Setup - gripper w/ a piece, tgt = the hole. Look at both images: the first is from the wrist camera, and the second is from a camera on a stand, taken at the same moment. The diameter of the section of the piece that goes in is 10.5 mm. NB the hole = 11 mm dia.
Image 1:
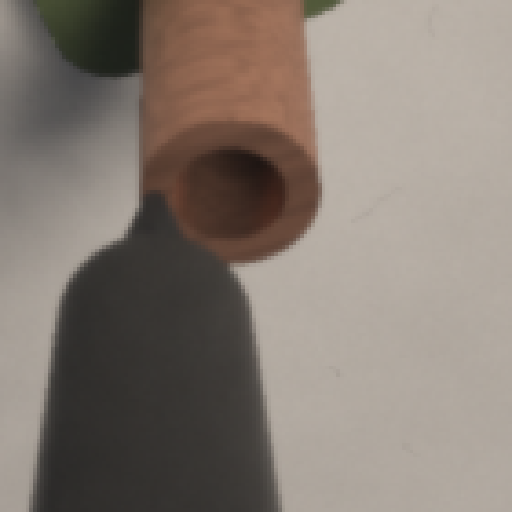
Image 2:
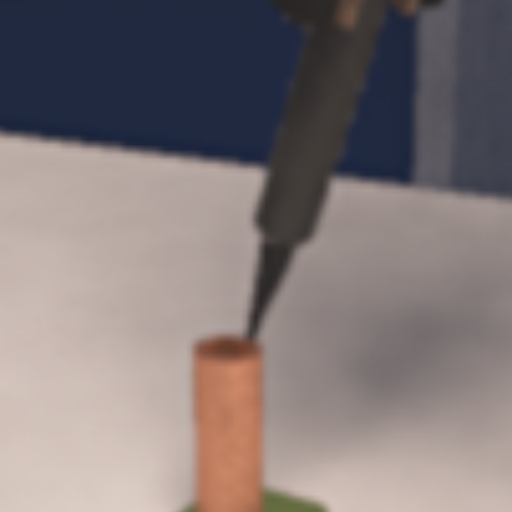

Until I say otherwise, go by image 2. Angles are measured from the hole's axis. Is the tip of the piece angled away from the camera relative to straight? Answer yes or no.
yes

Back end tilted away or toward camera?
toward

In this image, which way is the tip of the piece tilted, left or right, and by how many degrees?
Left, 13 degrees

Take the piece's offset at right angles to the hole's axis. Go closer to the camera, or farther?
Closer.

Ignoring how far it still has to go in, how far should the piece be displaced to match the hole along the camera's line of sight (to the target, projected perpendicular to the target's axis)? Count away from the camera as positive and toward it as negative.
-4.7 mm

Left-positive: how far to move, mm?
5.5 mm
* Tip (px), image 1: (153, 200)
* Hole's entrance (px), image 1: (229, 194)
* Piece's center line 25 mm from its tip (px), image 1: (154, 279)
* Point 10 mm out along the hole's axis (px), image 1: (232, 260)
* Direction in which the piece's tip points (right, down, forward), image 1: [0.00, -0.25, 0.97]
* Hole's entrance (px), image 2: (227, 348)
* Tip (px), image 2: (249, 339)
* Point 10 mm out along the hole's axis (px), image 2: (227, 311)
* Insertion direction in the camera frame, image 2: [-0.06, 0.89, 0.46]
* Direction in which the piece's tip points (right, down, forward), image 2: [-0.32, 0.69, 0.65]
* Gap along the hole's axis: 0.5 mm
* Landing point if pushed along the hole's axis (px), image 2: (249, 341)
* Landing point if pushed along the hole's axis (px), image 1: (153, 197)
